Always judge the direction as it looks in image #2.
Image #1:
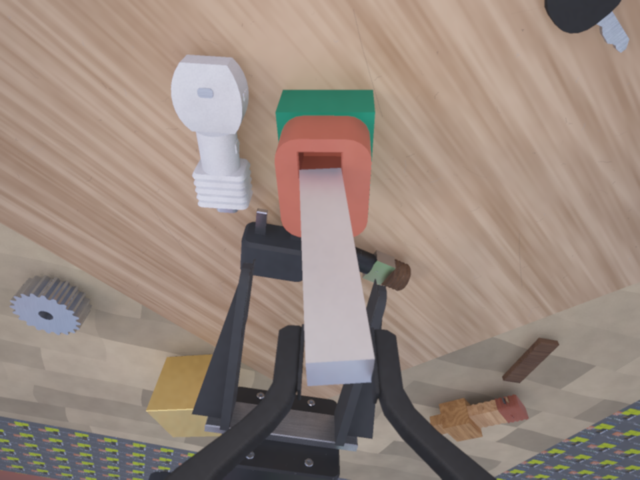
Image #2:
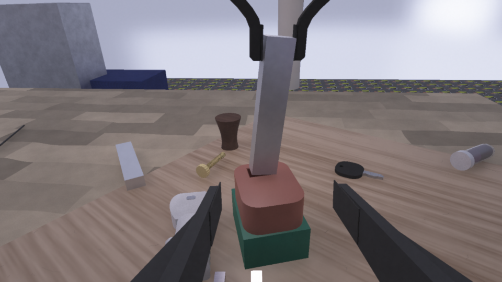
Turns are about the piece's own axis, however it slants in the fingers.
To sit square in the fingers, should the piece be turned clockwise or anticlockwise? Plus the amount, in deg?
4 degrees clockwise
